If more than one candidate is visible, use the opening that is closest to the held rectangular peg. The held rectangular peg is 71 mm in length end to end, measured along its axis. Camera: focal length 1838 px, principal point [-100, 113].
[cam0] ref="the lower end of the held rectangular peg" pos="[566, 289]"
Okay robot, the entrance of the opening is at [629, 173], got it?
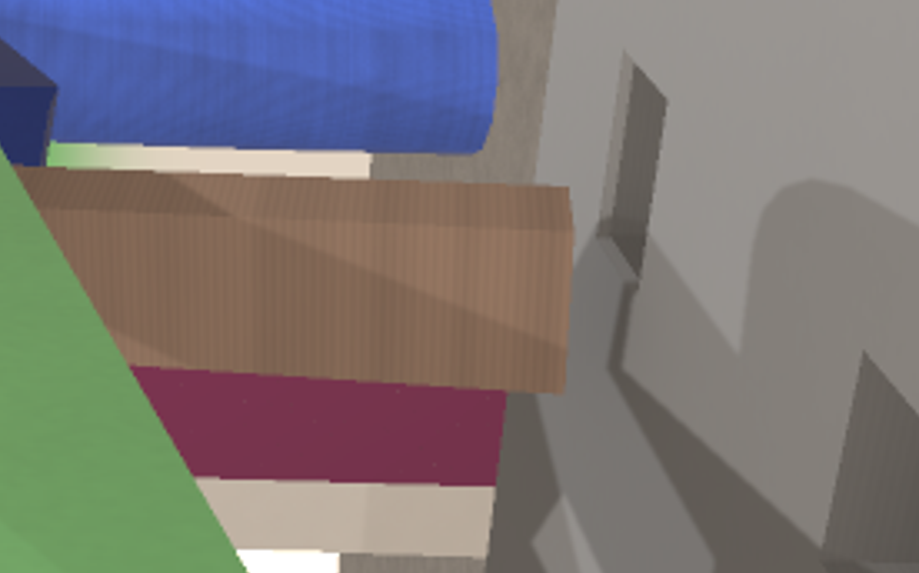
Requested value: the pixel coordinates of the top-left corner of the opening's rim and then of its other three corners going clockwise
[624, 61], [662, 105], [634, 288], [599, 234]
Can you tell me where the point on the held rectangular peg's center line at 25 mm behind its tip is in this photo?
[151, 267]
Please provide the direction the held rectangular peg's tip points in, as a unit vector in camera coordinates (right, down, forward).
[0.96, 0.03, -0.28]
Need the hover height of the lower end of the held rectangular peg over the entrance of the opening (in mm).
2.9 mm
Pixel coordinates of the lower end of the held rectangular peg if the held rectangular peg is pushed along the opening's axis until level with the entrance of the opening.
[616, 290]
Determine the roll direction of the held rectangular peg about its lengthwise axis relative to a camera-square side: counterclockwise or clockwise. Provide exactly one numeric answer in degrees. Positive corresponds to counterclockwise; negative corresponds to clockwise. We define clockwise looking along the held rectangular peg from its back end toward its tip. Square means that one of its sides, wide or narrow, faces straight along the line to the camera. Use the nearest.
-26.4
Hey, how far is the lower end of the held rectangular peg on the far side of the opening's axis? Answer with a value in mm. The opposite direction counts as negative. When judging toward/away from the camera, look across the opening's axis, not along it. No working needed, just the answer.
2.4
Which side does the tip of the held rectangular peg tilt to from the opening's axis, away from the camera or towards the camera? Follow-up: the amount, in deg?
towards, 12.2°
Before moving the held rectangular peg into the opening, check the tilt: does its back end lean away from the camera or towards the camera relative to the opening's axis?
away
